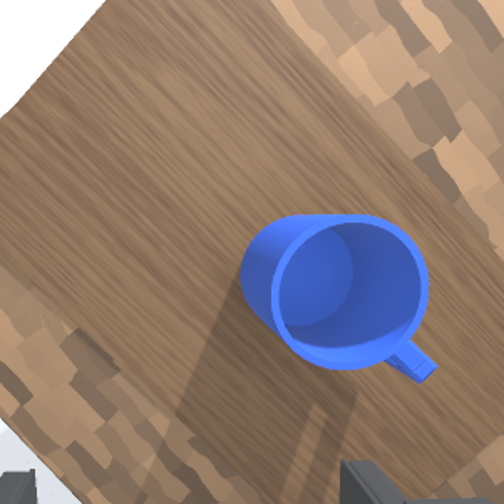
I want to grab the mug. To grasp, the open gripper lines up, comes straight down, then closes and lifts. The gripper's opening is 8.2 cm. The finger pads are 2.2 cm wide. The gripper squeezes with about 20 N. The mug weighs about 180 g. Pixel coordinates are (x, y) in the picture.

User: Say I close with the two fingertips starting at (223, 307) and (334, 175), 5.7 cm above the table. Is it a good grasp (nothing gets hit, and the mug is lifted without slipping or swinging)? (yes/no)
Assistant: no
